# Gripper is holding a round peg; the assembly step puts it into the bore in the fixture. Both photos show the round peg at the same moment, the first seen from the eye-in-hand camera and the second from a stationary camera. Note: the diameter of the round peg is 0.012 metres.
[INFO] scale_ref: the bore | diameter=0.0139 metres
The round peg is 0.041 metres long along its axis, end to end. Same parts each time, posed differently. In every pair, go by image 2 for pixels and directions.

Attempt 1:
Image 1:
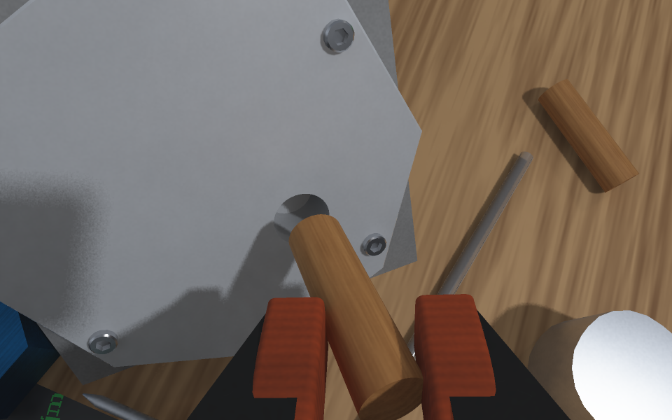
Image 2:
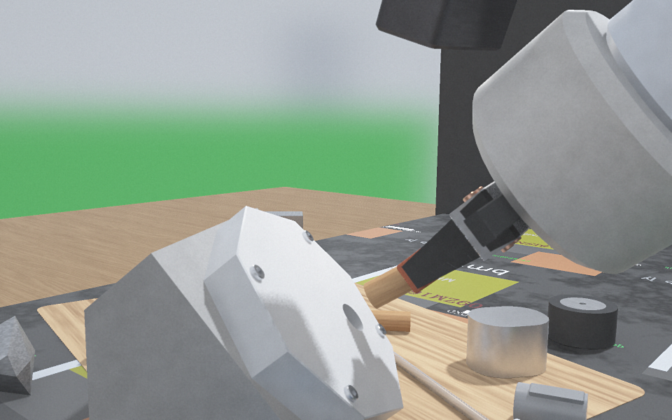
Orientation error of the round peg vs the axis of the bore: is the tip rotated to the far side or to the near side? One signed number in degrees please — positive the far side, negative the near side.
-1
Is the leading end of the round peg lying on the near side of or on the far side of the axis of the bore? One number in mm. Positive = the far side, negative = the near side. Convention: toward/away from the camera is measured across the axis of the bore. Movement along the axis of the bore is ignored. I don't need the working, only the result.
0.0
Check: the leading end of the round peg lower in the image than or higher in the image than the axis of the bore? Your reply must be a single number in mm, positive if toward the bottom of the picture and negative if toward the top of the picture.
-2.8
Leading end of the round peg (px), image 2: (371, 295)
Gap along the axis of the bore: 12.2 mm

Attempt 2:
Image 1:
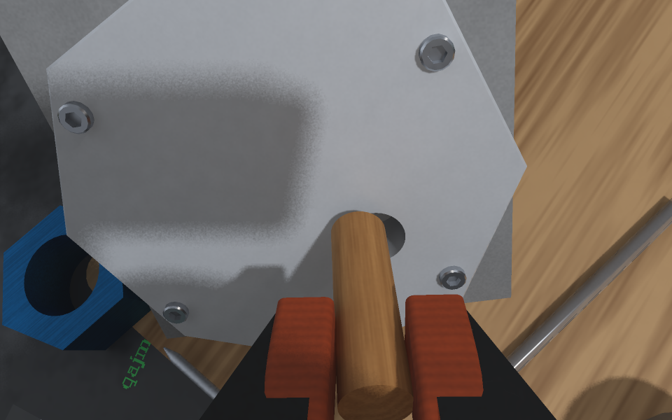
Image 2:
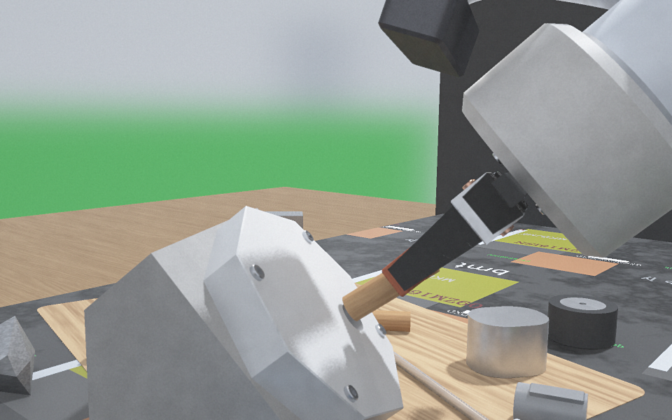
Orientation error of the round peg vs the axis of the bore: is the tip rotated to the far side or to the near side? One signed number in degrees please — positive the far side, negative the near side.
-3
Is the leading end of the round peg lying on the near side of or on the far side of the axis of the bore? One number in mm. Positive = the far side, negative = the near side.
-3.8
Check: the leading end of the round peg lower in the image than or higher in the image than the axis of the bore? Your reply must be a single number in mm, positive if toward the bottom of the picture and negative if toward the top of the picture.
-3.6
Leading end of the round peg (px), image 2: (350, 308)
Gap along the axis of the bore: 2.5 mm

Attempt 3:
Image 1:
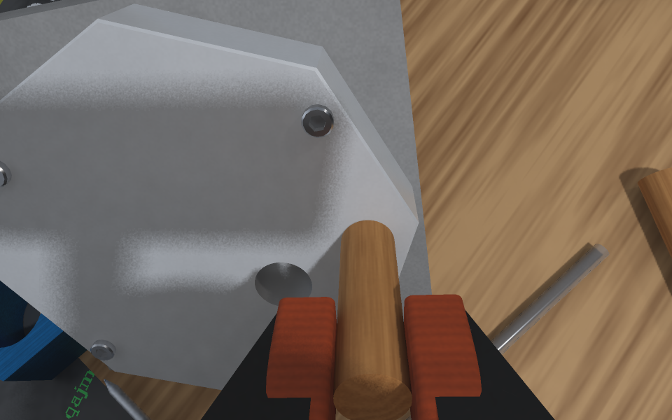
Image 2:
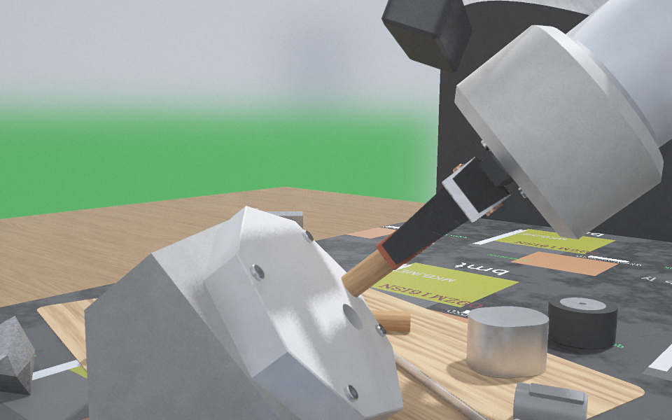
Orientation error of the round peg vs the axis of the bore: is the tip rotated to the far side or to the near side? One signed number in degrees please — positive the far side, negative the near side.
0
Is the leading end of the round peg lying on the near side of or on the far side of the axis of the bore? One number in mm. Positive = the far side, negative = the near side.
20.7
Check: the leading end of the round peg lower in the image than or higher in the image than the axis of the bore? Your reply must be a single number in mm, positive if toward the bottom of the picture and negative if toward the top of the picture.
-11.8
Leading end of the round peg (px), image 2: (349, 286)
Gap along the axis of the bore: 0.2 mm

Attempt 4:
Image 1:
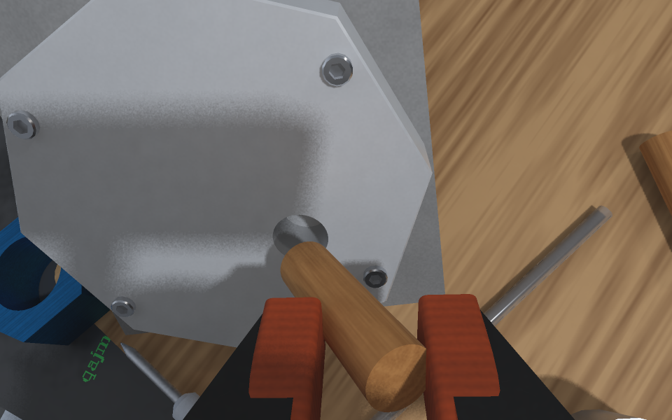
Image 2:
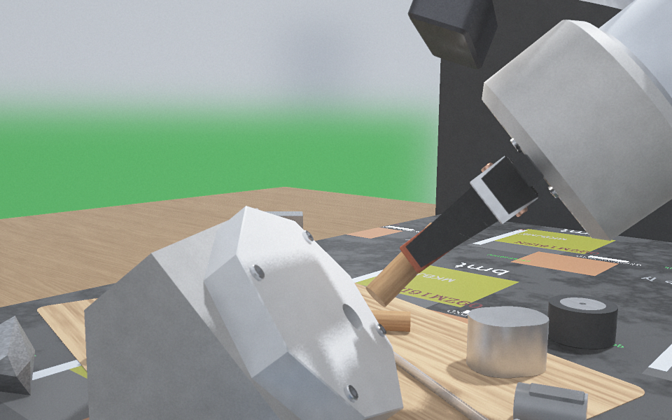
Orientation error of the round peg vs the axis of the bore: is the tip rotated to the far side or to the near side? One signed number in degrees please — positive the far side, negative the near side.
-27
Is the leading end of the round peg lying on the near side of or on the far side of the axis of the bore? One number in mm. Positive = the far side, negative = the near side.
2.6
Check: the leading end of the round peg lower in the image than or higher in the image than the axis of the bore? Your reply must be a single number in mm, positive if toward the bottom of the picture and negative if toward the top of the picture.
-1.2
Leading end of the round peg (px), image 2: (375, 297)
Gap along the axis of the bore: 12.8 mm

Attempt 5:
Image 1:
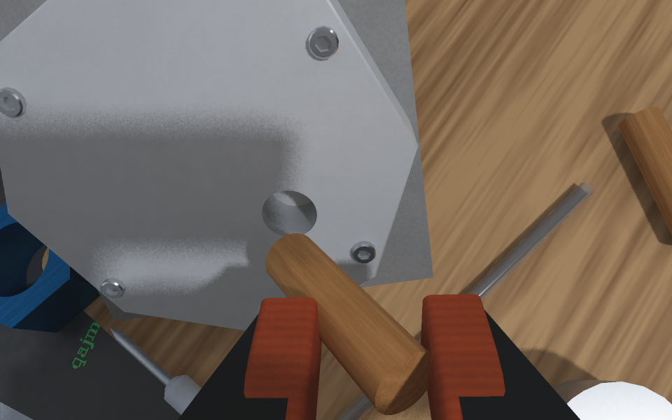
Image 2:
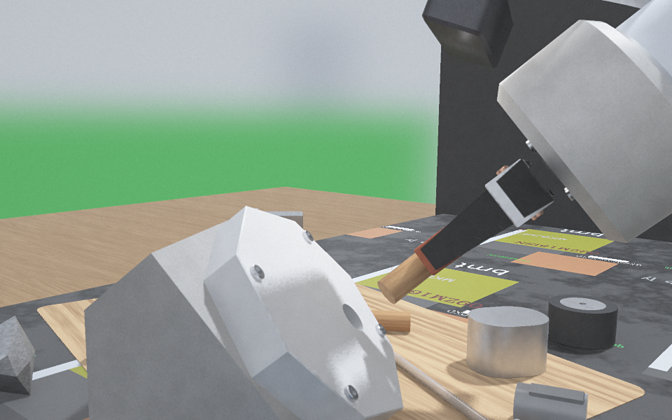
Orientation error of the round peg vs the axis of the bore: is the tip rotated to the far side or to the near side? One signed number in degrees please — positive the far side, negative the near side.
-31
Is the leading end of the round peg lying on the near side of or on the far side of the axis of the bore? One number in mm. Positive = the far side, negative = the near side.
1.9
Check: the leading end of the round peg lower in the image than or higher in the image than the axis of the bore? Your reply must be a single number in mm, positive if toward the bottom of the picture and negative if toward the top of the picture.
-0.1
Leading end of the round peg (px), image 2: (386, 292)
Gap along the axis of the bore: 18.0 mm
